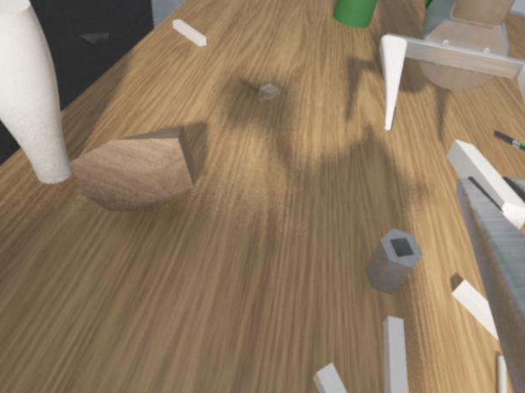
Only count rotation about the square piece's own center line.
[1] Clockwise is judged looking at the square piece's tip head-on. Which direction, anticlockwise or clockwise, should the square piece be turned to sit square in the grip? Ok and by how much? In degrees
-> clockwise, 18°
